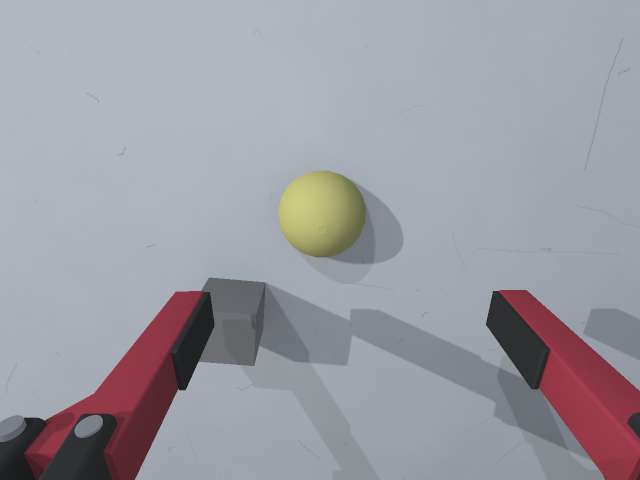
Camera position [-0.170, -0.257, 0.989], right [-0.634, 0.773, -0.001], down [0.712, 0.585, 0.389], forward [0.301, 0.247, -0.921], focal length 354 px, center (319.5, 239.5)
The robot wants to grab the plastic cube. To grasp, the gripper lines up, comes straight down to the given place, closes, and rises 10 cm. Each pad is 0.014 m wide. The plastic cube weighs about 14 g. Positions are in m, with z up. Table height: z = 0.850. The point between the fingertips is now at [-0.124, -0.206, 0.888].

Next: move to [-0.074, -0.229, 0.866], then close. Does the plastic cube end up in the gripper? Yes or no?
Yes

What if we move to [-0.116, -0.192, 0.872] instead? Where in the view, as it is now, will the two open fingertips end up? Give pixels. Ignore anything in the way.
[244, 317] and [479, 317]

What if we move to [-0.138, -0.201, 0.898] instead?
[243, 304] and [550, 303]

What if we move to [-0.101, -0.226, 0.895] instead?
[117, 333] and [403, 332]

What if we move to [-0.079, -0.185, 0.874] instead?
[207, 384] and [424, 384]

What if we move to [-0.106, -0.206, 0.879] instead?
[195, 323] and [441, 322]

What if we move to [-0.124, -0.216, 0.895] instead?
[180, 302] and [476, 301]
